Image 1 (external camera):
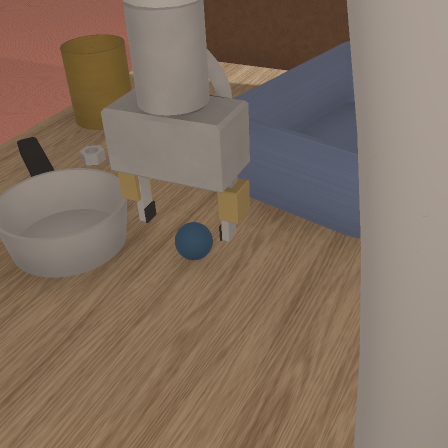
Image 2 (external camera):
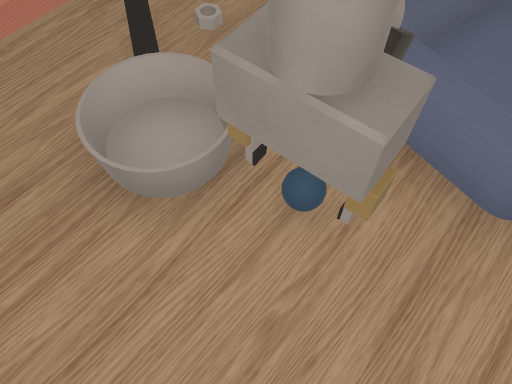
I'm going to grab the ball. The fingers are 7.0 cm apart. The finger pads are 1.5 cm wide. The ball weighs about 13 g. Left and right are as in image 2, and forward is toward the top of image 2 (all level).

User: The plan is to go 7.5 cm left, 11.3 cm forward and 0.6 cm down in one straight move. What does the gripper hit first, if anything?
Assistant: The pan
